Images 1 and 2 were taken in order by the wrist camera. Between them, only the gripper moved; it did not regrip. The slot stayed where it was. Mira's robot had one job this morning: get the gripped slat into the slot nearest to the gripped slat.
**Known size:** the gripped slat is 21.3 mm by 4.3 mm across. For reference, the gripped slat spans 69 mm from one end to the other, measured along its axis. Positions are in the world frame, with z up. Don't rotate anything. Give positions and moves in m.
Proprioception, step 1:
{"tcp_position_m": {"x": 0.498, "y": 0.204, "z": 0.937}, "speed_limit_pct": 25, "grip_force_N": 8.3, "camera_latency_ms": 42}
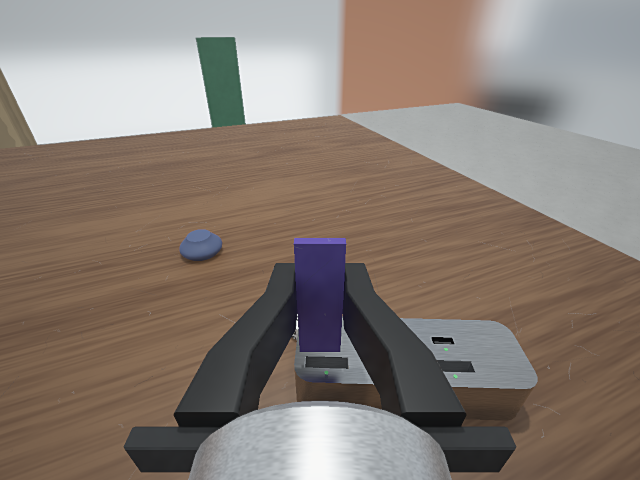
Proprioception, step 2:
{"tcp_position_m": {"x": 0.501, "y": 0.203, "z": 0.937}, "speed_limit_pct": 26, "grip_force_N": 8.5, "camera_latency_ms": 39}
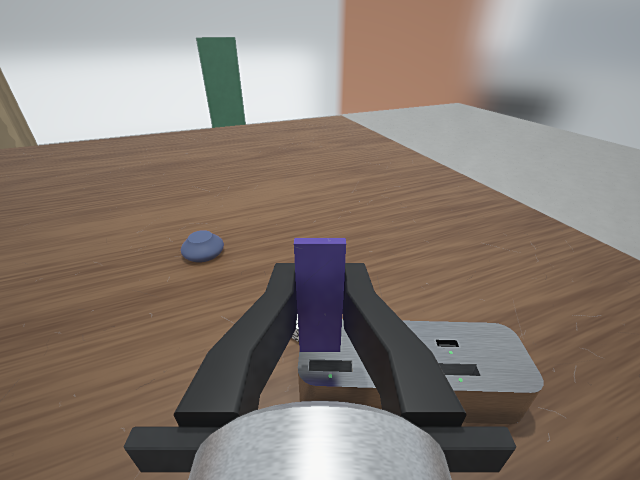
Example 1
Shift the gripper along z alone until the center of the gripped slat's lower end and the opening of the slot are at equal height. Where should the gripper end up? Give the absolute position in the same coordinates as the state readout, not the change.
{"x": 0.501, "y": 0.203, "z": 0.924}

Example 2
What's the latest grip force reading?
8.5 N
